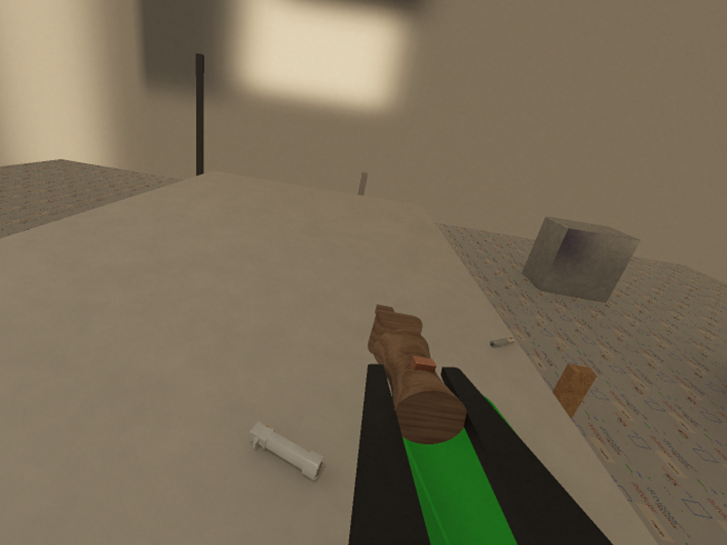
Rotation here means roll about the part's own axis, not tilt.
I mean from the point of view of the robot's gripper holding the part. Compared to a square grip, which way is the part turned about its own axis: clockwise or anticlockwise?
Clockwise
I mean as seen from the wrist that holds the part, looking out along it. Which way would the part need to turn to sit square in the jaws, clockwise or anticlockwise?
Anticlockwise
